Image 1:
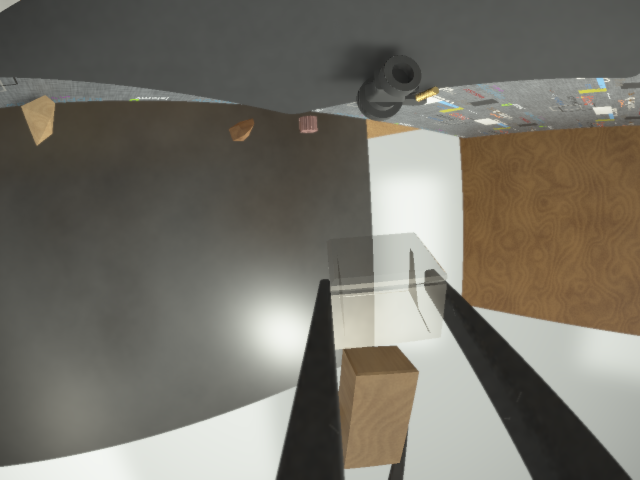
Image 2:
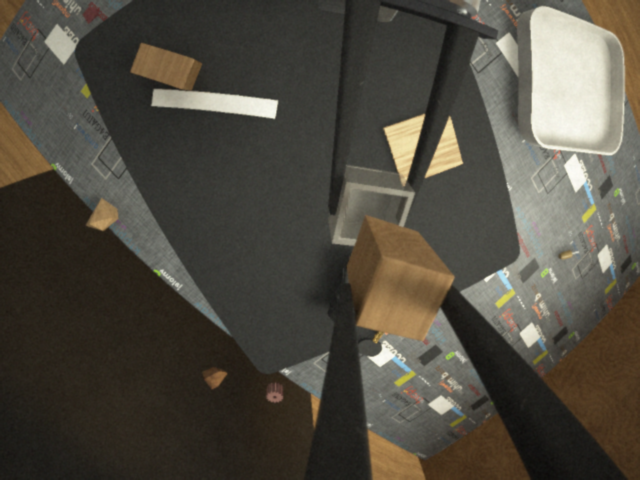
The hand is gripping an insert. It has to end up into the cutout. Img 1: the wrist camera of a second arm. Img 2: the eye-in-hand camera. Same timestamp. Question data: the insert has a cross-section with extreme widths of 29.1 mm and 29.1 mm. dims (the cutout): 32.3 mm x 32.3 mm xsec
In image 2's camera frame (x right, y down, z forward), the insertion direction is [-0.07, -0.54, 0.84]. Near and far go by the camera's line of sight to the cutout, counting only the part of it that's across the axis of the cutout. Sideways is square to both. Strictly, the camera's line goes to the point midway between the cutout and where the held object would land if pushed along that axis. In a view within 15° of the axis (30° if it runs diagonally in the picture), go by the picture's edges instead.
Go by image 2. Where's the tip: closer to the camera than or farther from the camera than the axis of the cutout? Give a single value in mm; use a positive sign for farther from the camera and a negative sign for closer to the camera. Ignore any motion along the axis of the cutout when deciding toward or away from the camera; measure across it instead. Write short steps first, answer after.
Image 2: tip at (382, 248), cutout at (372, 218)
Image 1: tip at (379, 358), cutout at (380, 314)
Let g be the gap along the axis, d the offset away from image 2's camera, and s the offset to the right in image 2
s ≈ -1.1 mm
In image 2 it looks 16.3 mm out along the axis: 0.55 g + 0.84 d = 16.3
In image 1 it looks 20.7 mm out along the axis: 0.83 g - 0.52 d + 0.22 s = 20.7
Solving: g = 26.5 mm, d = 2.0 mm
Answer: 2.0

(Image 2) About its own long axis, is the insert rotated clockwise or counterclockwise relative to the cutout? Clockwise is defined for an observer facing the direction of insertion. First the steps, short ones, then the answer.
Across its tip, its midline runs from (357, 241) to (405, 255)
Matched to the cutout, that would run from (356, 244) to (406, 252)
So it's rolled about 7° clockwise
Answer: Clockwise

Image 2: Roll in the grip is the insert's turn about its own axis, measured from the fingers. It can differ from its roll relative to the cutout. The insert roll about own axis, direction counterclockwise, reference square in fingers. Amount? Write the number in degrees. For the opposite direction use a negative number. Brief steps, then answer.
Across its tip, its midline runs from (357, 241) to (405, 255)
Square in the fingers, that would run from (356, 251) to (407, 246)
So it's rolled about 23° clockwise
Answer: -23

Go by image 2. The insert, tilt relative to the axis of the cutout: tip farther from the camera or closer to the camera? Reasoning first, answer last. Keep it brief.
If it were straight, the insert would be seen about 39° from end-on
It's seen about 22° from end-on
Its tail end leans 39 - 22 = 17° closer to the camera, so its tip points farther from the camera
Answer: Farther
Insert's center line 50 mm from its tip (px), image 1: (367, 439)
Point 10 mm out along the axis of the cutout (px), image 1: (380, 333)
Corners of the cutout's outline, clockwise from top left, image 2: (352, 189), (406, 197), (391, 244), (340, 238)
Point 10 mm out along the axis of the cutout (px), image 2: (376, 227)
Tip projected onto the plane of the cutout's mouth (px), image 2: (372, 222)
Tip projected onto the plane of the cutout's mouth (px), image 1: (380, 311)

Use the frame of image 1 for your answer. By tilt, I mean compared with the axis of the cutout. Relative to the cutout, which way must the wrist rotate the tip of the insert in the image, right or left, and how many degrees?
Left, 5 degrees

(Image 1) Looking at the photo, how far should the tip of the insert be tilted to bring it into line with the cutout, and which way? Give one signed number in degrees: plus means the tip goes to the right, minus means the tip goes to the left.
-5°
